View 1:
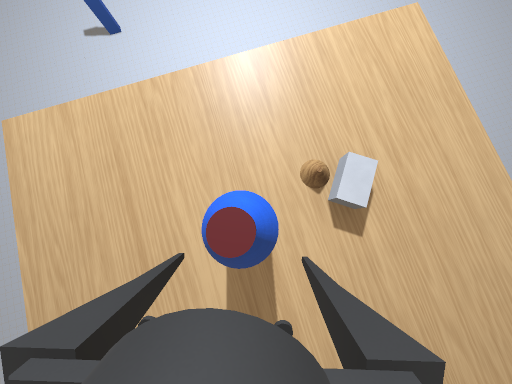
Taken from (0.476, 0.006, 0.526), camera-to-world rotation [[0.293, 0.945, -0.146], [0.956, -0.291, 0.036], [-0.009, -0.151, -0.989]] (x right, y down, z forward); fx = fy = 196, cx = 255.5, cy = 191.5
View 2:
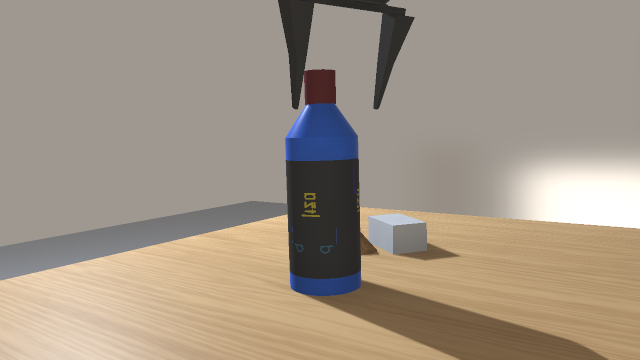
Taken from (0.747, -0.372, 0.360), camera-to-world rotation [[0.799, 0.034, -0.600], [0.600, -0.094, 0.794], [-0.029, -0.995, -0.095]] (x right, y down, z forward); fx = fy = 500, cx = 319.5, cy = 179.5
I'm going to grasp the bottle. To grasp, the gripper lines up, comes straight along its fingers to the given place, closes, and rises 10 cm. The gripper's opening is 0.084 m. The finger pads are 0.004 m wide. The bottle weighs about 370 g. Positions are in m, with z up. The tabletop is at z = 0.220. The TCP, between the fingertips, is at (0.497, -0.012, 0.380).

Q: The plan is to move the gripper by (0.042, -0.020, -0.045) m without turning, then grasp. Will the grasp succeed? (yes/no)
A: no

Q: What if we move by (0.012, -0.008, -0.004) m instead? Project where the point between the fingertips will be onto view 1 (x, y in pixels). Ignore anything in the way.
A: (237, 276)

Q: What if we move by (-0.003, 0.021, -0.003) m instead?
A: (269, 242)

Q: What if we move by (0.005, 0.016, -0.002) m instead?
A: (265, 256)

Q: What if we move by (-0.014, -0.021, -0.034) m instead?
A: (218, 241)

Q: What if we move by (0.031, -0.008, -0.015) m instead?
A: (246, 296)

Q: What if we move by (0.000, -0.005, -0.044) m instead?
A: (241, 250)

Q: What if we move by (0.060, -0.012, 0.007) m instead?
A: (250, 359)

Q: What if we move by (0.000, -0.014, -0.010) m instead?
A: (226, 260)
